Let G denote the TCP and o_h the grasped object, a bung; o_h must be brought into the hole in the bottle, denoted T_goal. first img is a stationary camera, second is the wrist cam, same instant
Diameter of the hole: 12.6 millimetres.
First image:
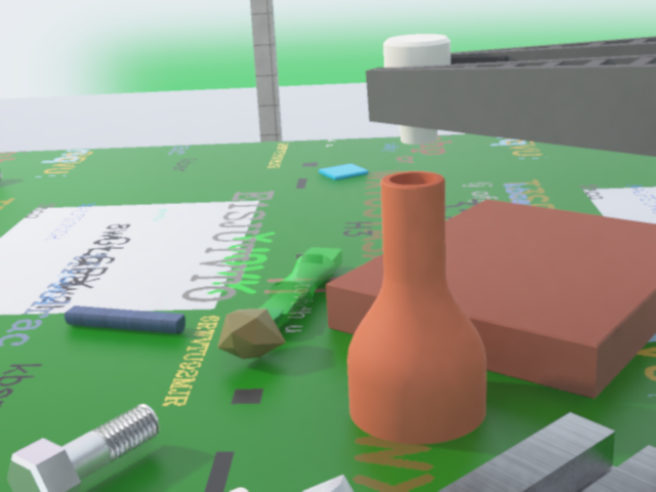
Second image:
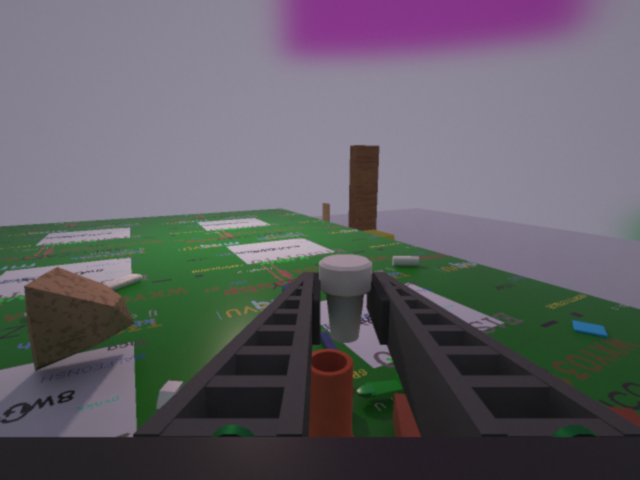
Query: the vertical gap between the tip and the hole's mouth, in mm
9 mm

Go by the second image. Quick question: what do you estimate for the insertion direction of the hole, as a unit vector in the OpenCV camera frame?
[0.00, 0.97, 0.23]

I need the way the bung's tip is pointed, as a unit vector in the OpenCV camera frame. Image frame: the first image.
[0.06, 0.94, 0.34]

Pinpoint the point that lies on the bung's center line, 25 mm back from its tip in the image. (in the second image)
[345, 265]

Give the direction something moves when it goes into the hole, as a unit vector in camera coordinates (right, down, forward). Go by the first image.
[0.05, 0.94, 0.33]

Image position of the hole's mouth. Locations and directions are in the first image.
[412, 178]

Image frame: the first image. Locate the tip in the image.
[419, 140]

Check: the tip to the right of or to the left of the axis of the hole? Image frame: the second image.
Right

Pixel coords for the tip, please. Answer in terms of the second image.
[344, 335]

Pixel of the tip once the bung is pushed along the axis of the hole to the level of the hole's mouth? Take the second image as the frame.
[344, 360]

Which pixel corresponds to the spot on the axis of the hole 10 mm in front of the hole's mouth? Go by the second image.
[328, 334]

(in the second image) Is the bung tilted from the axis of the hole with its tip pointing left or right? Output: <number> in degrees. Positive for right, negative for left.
0.5

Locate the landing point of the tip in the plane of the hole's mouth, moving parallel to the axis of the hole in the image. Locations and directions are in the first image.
[419, 173]

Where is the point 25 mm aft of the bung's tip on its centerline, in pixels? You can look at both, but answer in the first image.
[417, 45]

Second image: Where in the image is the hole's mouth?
[328, 361]

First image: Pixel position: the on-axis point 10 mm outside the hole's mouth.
[412, 141]

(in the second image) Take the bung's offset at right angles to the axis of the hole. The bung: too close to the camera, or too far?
Too far

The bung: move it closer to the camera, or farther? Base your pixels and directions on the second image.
Closer

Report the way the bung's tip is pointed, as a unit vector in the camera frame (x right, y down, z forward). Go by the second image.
[0.01, 0.97, 0.23]
